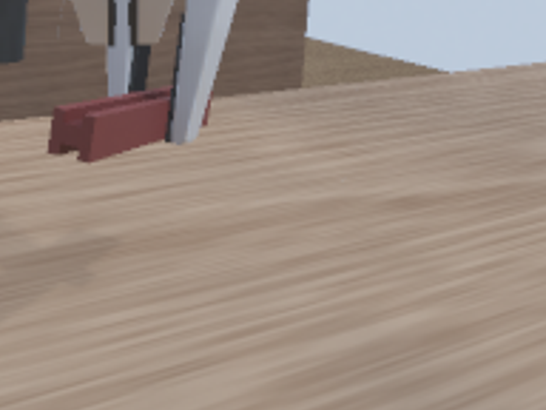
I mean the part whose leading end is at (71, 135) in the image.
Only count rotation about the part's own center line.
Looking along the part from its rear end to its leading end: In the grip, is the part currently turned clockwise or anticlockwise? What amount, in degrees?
2 degrees anticlockwise
